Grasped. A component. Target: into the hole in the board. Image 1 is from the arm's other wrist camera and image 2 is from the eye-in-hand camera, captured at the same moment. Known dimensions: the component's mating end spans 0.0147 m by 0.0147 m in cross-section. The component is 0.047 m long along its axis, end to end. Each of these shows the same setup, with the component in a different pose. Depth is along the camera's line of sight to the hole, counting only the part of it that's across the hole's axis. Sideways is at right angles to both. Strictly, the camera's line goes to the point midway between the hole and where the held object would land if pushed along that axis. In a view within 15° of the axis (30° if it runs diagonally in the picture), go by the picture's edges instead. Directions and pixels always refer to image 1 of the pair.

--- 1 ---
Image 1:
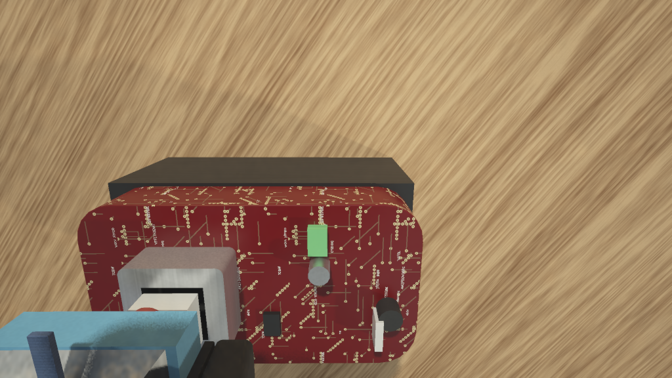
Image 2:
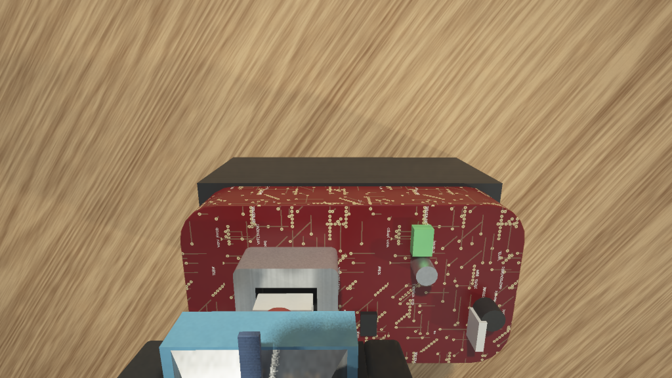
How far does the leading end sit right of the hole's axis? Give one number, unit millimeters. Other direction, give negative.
0.0
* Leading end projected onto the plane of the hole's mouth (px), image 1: (175, 314)
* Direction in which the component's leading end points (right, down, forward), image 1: [-0.01, -0.27, 0.96]

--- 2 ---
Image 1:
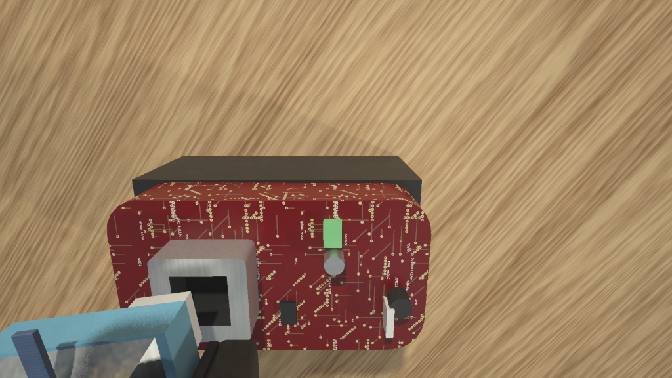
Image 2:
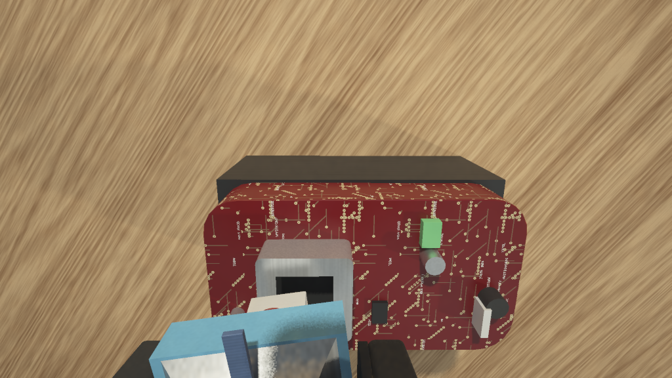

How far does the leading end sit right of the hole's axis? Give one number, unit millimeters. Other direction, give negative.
-4.7
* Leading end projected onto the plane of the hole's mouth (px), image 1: (181, 301)
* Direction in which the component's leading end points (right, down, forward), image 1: [-0.05, -0.25, 0.97]
